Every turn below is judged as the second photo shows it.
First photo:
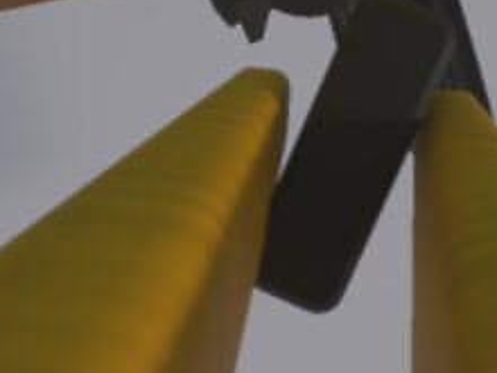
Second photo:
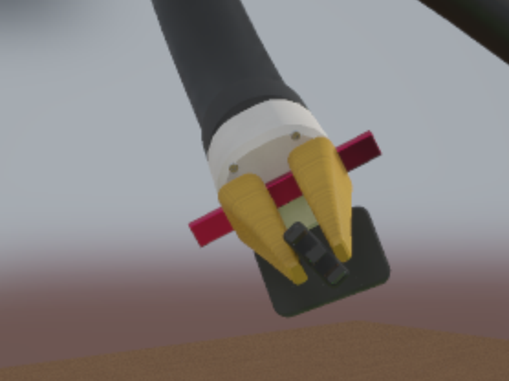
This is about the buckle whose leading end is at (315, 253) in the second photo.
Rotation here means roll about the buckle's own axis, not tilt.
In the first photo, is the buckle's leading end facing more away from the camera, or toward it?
away

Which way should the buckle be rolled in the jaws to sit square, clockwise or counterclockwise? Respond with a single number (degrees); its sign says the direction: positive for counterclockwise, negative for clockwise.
-17

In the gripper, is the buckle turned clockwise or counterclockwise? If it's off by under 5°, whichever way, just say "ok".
counterclockwise
